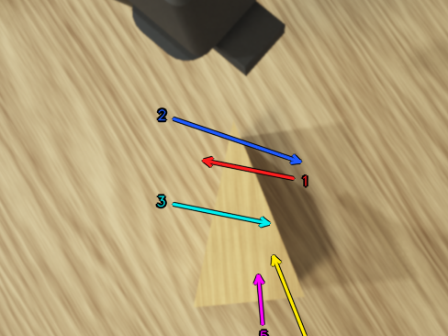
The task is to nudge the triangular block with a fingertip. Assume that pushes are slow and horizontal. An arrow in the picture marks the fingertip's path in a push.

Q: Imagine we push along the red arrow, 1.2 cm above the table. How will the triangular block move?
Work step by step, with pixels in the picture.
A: The push goes from [293, 178] to [204, 160].
In the picture, it goes mostly left.
The center of mass is at [246, 237].
The push's line passes above the center of mass.
Pushing left, above the center of mass, turns it counterclockwise.
Answer: It slides, and turns counterclockwise by about 30° (seen from above).
